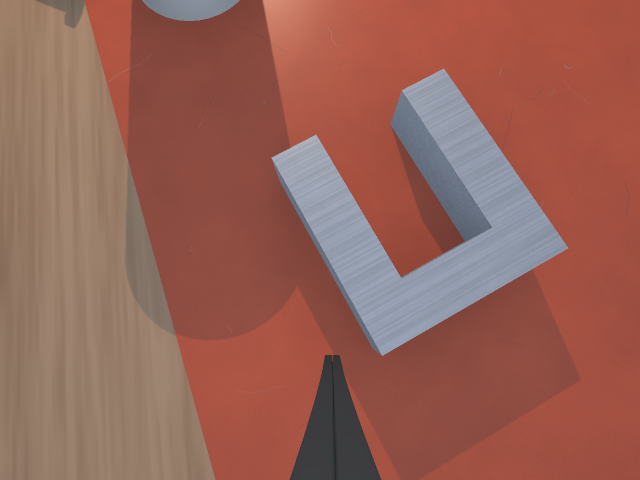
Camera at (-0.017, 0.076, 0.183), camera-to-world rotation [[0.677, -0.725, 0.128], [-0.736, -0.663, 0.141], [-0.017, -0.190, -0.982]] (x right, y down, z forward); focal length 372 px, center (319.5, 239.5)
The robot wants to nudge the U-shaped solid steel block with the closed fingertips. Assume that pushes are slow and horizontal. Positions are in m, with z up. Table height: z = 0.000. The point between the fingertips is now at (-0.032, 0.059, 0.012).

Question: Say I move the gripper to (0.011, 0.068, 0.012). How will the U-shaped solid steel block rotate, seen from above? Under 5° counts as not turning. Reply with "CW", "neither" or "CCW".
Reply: neither

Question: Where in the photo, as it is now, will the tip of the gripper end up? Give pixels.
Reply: (380, 278)

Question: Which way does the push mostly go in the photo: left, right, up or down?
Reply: up

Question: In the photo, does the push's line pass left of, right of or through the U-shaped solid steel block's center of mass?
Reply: Through it
